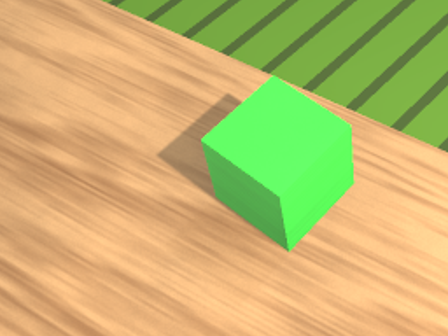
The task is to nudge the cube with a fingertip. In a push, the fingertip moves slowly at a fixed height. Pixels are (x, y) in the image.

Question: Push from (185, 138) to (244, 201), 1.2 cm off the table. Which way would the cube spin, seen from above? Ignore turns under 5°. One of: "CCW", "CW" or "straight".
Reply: CCW
